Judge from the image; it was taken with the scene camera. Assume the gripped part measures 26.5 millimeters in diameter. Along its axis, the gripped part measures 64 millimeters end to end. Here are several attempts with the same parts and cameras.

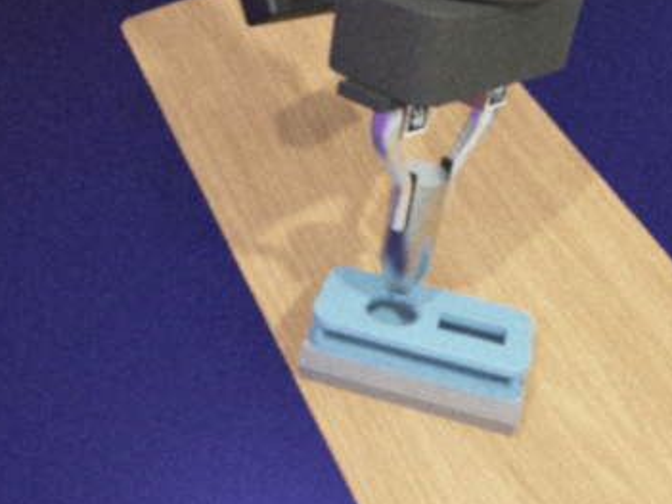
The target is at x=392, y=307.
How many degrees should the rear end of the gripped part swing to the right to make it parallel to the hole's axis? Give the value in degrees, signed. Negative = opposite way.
0

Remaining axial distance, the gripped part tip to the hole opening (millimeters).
12 mm

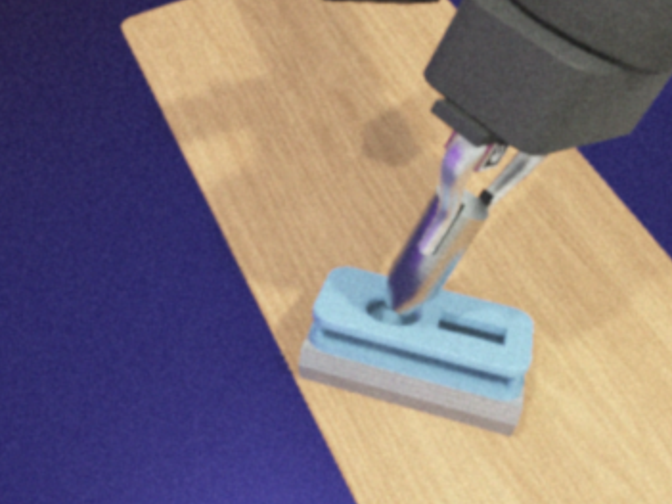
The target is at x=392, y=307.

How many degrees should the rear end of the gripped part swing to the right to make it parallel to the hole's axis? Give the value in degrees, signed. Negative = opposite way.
-17

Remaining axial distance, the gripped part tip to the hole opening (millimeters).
13 mm

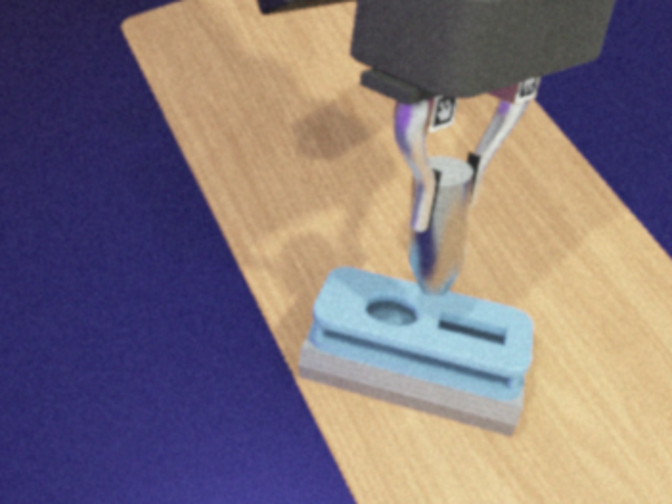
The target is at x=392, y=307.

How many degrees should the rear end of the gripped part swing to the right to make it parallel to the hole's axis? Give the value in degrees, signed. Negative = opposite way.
+7

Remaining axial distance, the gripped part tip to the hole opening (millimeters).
24 mm

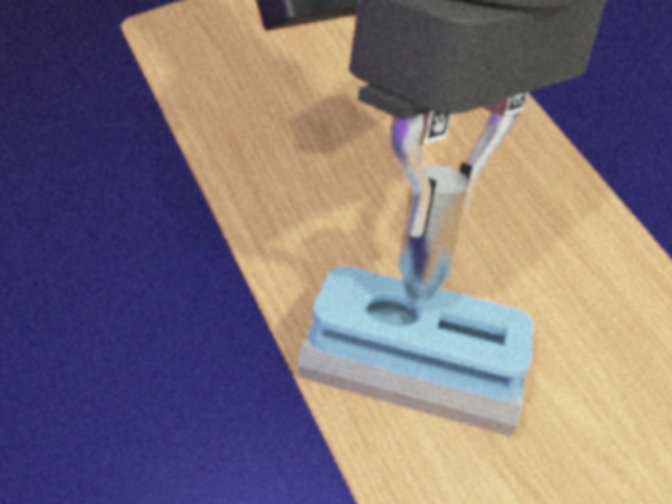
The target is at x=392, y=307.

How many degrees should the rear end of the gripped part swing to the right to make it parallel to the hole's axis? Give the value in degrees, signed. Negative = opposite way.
+2

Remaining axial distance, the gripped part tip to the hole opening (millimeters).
12 mm

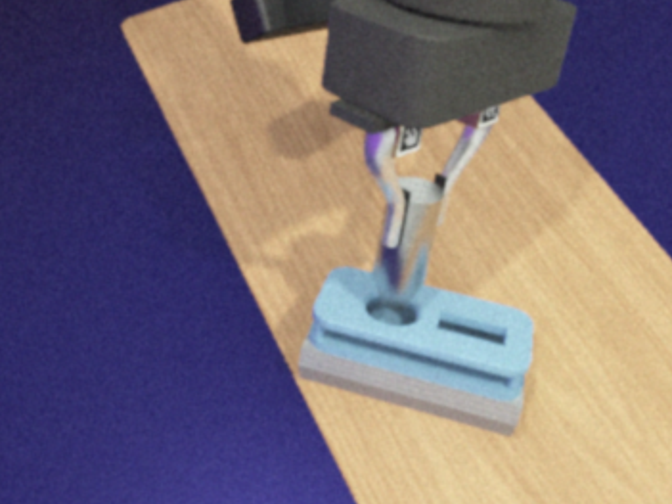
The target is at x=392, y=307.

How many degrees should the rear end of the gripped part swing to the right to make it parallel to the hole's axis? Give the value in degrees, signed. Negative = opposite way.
0

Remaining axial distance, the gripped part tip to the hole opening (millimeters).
4 mm

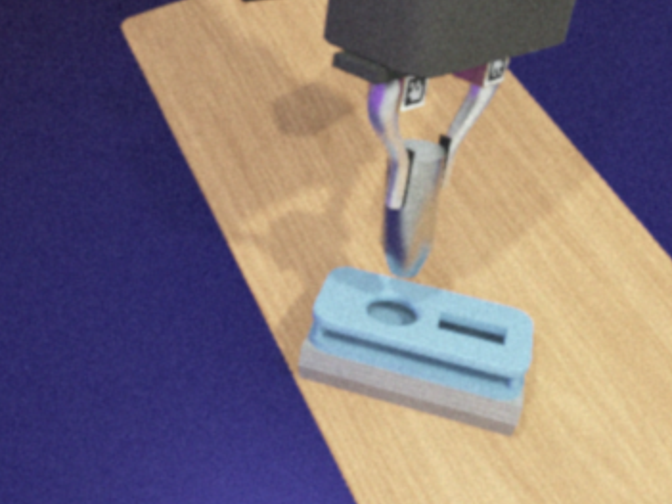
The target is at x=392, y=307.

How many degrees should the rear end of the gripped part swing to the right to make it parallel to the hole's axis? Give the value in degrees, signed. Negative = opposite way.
+5

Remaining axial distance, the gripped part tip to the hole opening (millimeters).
24 mm

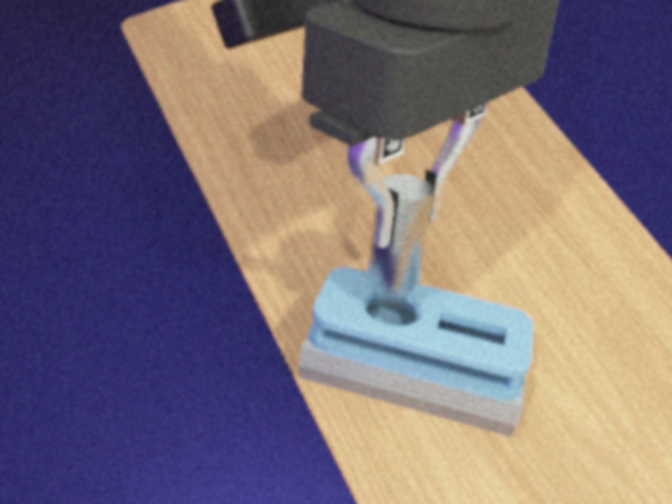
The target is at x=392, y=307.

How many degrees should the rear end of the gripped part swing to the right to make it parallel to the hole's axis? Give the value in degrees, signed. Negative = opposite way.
+3

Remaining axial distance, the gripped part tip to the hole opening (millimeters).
4 mm

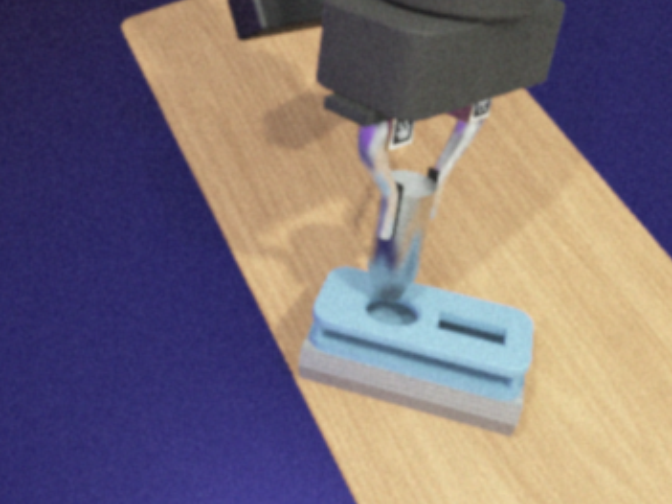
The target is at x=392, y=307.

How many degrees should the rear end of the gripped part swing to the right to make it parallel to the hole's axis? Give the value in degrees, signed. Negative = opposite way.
0

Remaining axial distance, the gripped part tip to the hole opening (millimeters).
2 mm
